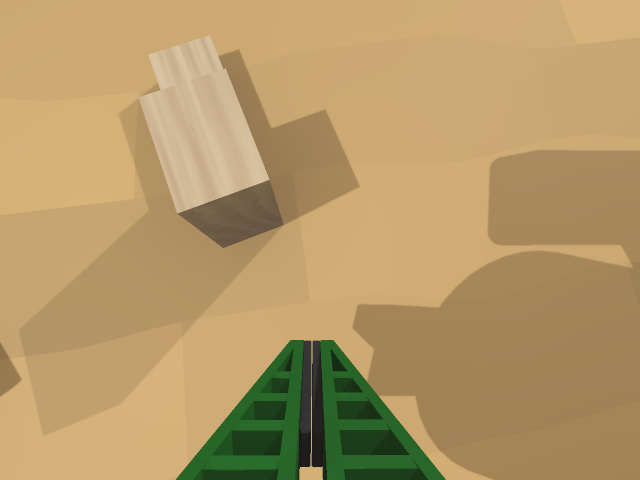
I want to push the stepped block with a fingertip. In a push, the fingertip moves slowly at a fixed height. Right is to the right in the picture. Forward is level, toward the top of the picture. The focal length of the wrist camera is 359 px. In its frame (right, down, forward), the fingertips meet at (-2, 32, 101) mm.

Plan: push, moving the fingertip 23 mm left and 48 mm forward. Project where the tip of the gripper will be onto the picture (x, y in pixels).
(238, 189)

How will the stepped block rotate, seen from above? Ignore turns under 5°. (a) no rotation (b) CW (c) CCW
a
